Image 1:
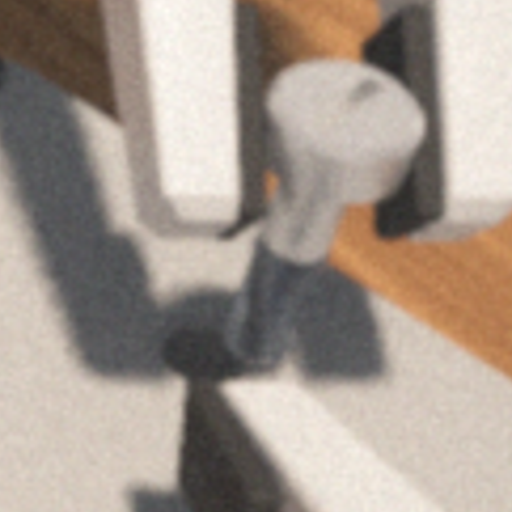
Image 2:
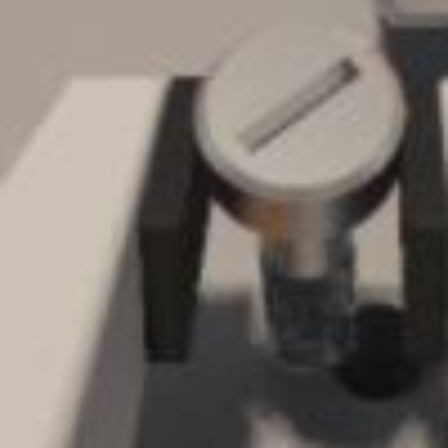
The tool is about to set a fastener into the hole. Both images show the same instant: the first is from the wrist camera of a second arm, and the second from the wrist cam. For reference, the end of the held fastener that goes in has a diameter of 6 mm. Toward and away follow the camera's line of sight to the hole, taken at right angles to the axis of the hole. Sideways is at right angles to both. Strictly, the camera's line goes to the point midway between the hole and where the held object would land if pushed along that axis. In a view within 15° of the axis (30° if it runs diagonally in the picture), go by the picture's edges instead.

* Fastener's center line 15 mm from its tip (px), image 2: (305,222)
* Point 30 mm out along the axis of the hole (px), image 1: (284,88)
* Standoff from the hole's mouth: 1.5 mm
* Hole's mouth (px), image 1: (203,349)
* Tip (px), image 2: (311,334)
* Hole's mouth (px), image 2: (378,345)
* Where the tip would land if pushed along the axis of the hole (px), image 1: (253,350)
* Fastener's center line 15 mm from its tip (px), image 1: (301,223)
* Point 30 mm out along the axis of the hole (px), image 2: (384,117)
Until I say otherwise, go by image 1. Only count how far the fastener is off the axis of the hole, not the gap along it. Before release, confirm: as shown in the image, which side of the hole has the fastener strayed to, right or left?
Right
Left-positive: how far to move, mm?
4.1 mm
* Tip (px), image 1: (256,339)
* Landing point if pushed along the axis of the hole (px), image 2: (311,343)
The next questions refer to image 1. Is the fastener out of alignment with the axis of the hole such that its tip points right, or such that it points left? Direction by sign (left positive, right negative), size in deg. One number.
1
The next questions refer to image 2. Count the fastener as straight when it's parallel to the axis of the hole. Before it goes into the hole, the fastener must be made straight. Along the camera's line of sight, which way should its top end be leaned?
Toward the camera
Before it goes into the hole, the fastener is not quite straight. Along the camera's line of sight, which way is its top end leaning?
Away from the camera
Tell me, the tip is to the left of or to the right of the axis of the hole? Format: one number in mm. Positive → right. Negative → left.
-4.5
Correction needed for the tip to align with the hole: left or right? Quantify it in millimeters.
Right, 4.5 mm
